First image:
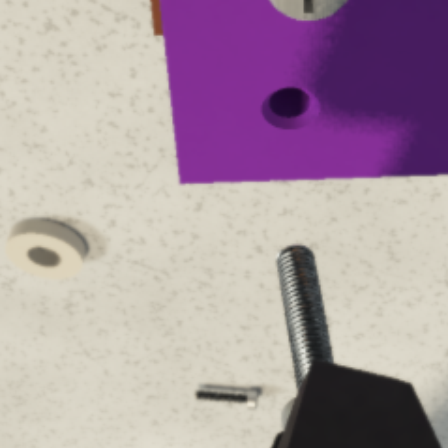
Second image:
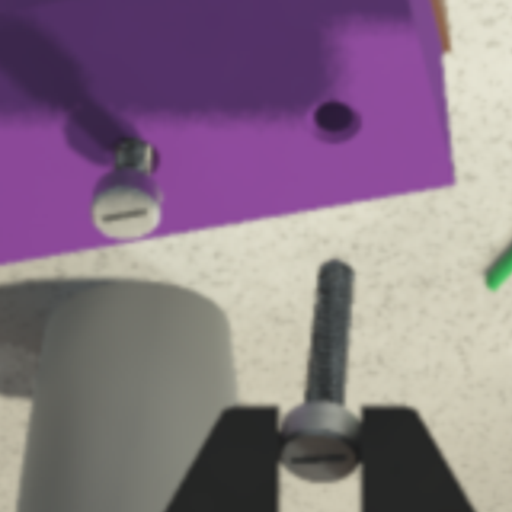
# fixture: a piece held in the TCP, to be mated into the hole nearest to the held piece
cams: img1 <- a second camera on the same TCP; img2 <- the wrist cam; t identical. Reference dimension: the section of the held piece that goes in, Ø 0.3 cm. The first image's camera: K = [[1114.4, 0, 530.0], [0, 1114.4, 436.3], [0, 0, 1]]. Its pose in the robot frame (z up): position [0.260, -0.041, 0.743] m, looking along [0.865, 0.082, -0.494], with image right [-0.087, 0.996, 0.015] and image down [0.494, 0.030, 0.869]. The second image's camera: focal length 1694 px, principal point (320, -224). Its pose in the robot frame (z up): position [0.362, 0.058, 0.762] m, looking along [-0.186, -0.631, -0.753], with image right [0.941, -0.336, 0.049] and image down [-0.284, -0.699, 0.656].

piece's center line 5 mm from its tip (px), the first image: (303, 306)
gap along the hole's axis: 15.6 mm
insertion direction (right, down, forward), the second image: [0.00, -0.48, 0.87]
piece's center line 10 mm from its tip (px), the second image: (326, 375)
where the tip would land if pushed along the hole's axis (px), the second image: (335, 137)
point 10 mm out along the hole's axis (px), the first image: (307, 201)
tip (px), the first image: (295, 256)
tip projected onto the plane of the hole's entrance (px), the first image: (270, 106)
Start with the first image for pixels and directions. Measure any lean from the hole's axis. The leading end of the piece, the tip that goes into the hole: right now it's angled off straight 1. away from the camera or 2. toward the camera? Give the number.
1
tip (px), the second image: (336, 271)
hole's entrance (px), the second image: (333, 121)
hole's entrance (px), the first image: (290, 108)
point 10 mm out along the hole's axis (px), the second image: (334, 204)
